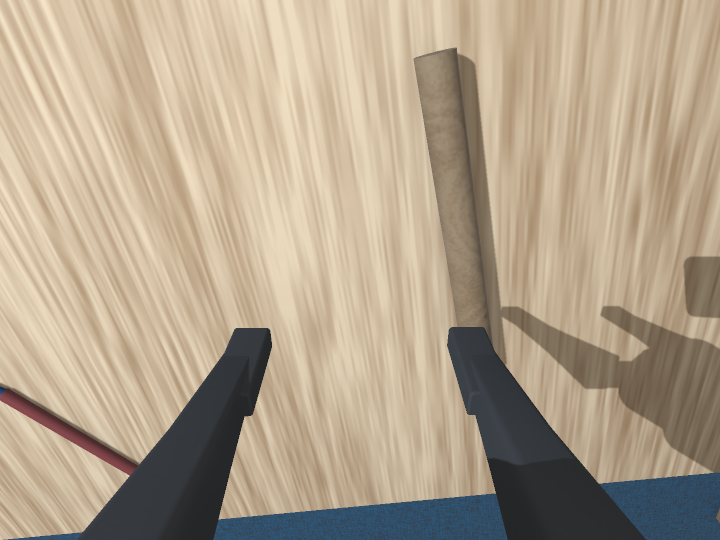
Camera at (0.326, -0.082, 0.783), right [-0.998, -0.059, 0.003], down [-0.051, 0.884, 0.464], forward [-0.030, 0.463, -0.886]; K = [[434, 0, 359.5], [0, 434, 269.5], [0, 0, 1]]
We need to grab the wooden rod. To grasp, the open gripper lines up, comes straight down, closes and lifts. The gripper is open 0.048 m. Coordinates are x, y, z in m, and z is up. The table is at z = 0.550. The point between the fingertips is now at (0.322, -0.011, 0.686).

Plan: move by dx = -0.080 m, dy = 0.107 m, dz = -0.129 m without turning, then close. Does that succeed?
Yes.

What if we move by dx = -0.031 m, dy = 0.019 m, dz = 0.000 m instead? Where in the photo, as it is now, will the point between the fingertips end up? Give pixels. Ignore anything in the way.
(460, 395)

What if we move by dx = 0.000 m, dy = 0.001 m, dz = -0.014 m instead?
(359, 311)

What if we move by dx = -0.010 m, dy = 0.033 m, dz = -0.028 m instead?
(381, 367)

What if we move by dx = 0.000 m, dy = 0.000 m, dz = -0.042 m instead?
(359, 266)
